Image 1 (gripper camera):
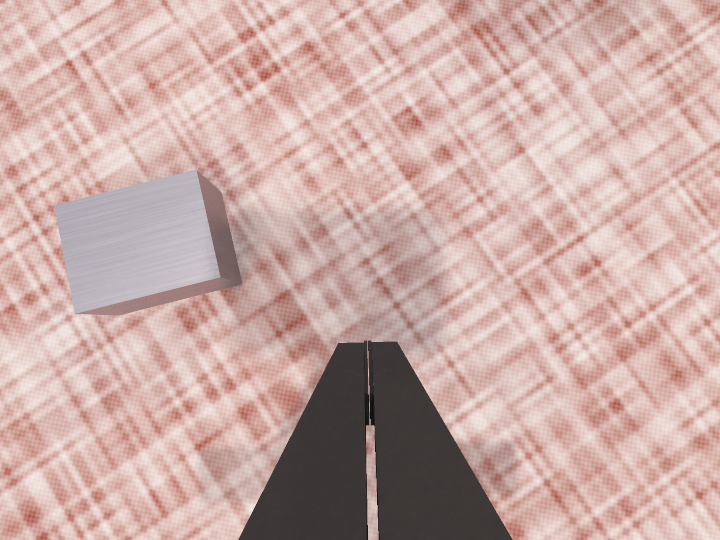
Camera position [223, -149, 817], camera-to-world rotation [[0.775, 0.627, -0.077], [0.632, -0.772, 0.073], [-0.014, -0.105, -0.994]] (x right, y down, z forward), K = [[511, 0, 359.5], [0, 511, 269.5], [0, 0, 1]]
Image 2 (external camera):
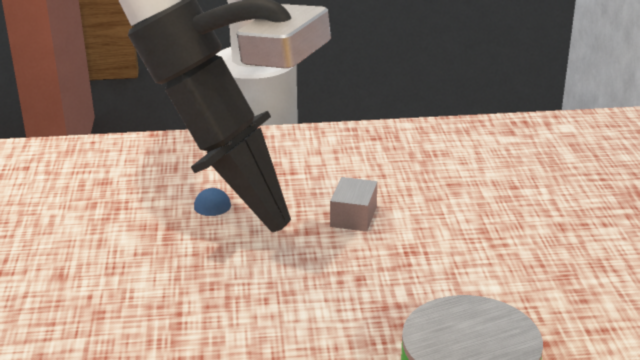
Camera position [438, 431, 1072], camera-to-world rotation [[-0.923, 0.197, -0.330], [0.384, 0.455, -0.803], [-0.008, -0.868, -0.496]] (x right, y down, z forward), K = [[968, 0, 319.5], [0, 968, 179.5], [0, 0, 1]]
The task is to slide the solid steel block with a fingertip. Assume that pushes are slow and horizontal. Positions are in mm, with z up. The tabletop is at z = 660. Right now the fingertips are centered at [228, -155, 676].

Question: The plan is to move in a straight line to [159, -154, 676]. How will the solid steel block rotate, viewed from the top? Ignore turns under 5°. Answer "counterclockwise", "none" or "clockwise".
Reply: counterclockwise
